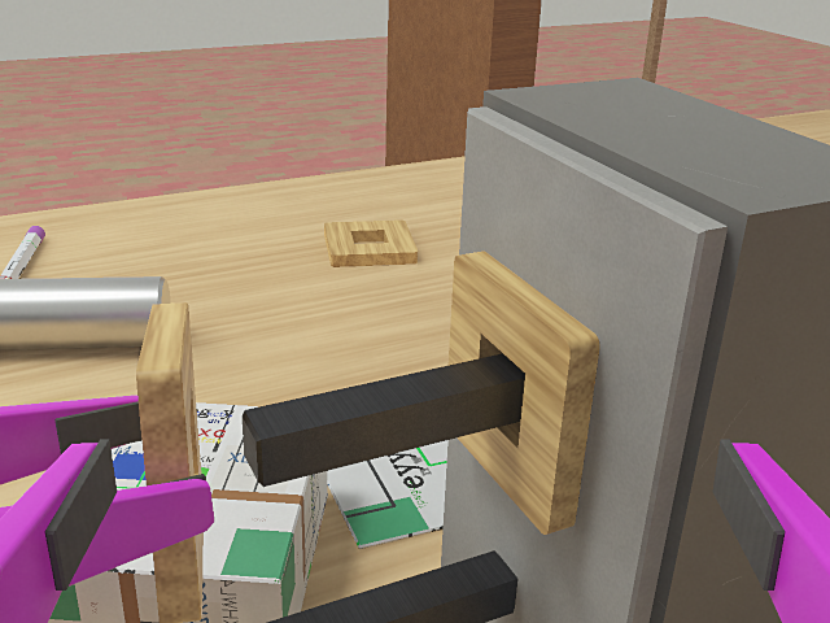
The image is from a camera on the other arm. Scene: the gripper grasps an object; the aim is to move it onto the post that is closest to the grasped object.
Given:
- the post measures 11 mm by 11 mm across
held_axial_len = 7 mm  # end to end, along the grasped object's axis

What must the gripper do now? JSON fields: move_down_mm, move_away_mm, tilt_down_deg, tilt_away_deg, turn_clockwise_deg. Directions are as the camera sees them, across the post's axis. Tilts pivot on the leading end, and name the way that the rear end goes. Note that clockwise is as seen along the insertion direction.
{"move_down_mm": 2.6, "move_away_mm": -0.2, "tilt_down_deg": 8, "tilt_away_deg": -11, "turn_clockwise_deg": 12}
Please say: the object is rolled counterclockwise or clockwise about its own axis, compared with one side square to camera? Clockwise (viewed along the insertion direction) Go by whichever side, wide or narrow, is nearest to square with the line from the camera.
clockwise
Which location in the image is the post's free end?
(249, 449)
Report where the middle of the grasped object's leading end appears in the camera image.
(194, 447)
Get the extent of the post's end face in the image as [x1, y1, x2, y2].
[241, 416, 258, 482]
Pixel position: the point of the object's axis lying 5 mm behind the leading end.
(167, 450)
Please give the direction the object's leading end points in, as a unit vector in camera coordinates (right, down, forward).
[0.98, -0.06, 0.20]
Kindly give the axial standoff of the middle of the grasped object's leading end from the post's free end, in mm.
10.2
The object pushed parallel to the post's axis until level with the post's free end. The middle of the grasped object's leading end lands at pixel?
(246, 435)
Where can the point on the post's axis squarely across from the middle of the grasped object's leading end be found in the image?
(197, 461)
